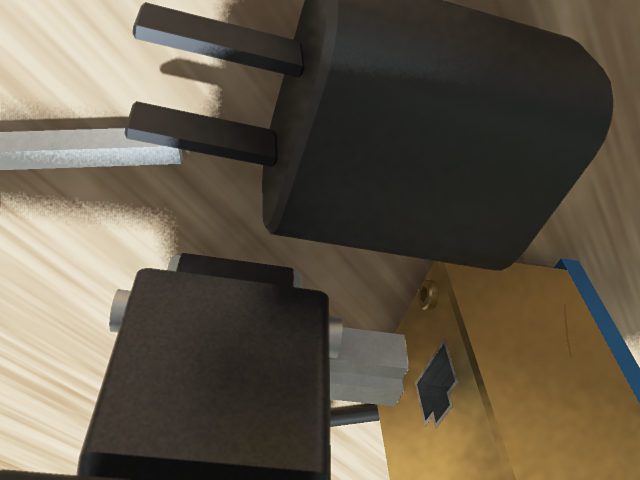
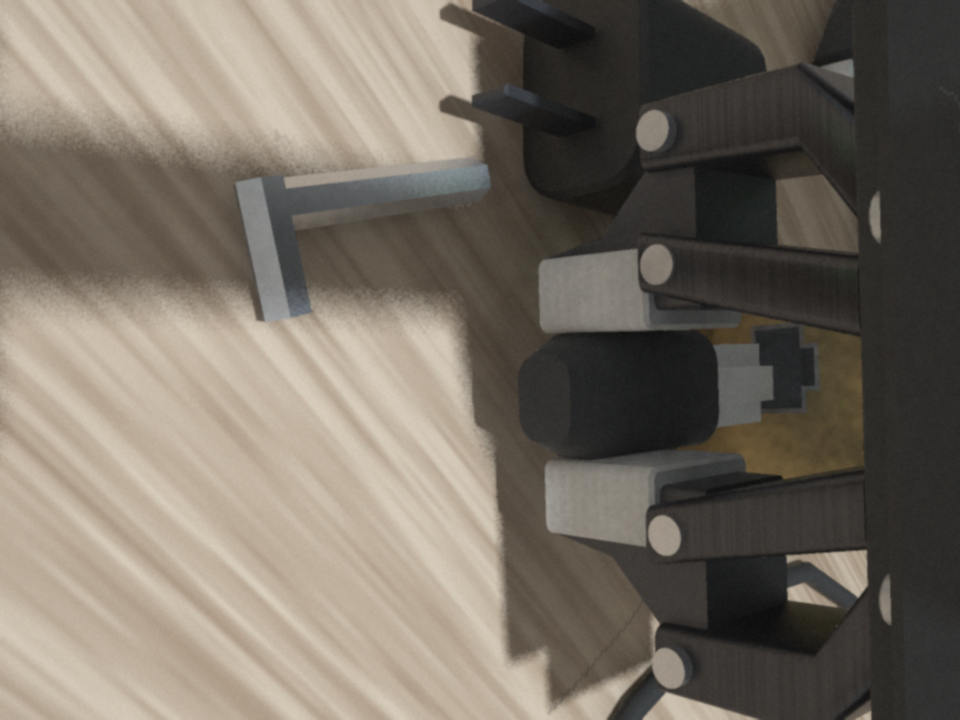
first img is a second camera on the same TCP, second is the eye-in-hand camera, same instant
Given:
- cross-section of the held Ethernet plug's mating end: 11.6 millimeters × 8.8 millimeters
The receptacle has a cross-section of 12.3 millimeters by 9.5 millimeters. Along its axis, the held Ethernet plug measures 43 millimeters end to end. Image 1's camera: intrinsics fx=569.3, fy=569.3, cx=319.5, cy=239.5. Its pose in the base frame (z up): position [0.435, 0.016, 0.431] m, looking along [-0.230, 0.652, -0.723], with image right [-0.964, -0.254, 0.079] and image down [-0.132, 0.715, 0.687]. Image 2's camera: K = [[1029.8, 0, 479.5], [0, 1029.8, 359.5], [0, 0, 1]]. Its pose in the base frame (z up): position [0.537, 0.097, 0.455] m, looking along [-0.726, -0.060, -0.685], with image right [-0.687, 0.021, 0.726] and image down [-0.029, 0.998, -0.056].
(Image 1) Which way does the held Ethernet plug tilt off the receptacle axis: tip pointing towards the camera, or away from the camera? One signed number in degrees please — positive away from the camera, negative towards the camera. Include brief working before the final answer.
Tip at (397, 370)
10 mm back along its center line: (340, 363)
If it were straight, that would be at (342, 365)
The difference has a component of 1.5 px away from the camera
At about 1.71 px/mm, that's 1.5 / 1.71 = 0.9 mm
Its rear end leans asin(0.9 / 10) = 5° that way, so its tip points towards the camera
Answer: -5

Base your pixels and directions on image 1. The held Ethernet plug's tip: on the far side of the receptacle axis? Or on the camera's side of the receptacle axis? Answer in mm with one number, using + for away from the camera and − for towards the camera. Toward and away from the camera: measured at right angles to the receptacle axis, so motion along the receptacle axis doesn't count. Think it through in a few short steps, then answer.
Image 1: tip at (397, 370), receptacle at (434, 382)
Image 2: tip at (741, 382), receptacle at (778, 368)
Let g be the gap along the axis, d the offset away from image 1's camera, and s the offset downward in image 1
s ≈ -1.5 mm
In image 1 it looks 6.4 mm out along the axis: 0.9 g + 0.44 d = 6.4
In image 2 it looks 2.4 mm across the axis (down is positive): 0.87 d + 0.49 s = 2.4
Solving: g = 5.3 mm, d = 3.6 mm
Answer: 3.6

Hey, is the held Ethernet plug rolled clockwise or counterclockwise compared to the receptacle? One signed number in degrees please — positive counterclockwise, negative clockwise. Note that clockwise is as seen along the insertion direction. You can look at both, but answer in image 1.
-3
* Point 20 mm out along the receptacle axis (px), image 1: (320, 373)
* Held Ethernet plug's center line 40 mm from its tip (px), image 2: (560, 397)
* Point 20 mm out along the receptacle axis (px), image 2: (709, 365)
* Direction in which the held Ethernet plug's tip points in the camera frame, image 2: [0.74, -0.03, 0.67]
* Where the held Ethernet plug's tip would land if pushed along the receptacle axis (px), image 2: (759, 382)
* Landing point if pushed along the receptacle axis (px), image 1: (426, 372)

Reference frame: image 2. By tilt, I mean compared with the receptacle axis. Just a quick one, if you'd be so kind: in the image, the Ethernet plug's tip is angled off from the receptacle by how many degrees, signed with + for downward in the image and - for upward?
-4°

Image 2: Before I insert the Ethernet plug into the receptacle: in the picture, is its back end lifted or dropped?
Dropped
